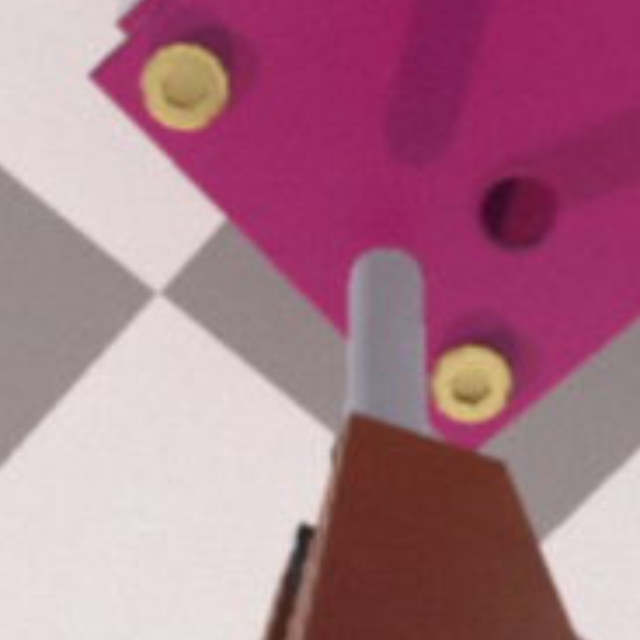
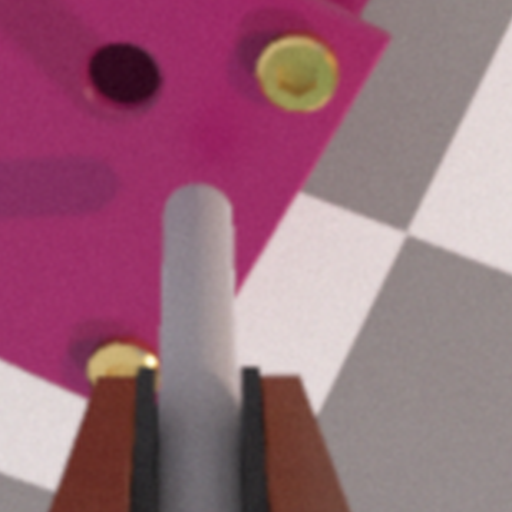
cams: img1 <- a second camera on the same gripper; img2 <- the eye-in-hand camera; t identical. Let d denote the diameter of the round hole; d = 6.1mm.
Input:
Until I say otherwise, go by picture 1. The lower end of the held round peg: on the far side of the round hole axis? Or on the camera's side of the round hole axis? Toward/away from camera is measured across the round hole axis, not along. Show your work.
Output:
Picture 1: leading end at (386, 278), round hole at (518, 213)
Picture 2: leading end at (197, 213), round hole at (122, 79)
Let g be the gap along the axis, d the offset away from picture 1's camera, and s the offset to the right in picture 1
s ≈ -10.6 mm
In picture 1 it looks 3.4 mm out along the axis: 0.31 g + 0.95 d + 0.09 s = 3.4
In picture 2 it looks 8.6 mm out along the axis: 0.45 g - 0.59 d - 0.68 s = 8.6
Solving: g = 6.4 mm, d = 2.5 mm
=> Far side
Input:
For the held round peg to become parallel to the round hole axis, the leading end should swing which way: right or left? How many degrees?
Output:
0°
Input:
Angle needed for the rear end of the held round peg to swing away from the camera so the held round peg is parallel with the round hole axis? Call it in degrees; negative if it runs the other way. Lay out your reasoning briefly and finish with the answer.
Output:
Leading end at (386, 278)
20 mm back along its center line: (386, 405)
If it were straight, that would be at (382, 376)
The difference has a component of 29.7 px away from the camera
At about 13.36 px/mm, that's 29.7 / 13.36 = 2.2 mm
Its rear end leans asin(2.2 / 20) = 6° that way, so its leading end points towards the camera
=> -6
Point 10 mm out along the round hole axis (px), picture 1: (524, 254)
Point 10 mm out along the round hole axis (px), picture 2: (106, 134)
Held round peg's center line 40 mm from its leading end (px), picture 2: (199, 488)
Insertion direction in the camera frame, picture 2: [0.08, -0.56, 0.83]
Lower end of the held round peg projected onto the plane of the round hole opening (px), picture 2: (205, 176)
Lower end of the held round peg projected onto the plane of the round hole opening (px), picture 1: (387, 251)
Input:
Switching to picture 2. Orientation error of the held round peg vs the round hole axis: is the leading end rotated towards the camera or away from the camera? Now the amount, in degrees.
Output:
Away, 4°
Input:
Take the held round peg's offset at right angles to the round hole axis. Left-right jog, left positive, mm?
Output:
8.5 mm
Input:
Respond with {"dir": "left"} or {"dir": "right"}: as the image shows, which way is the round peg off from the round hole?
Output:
{"dir": "right"}
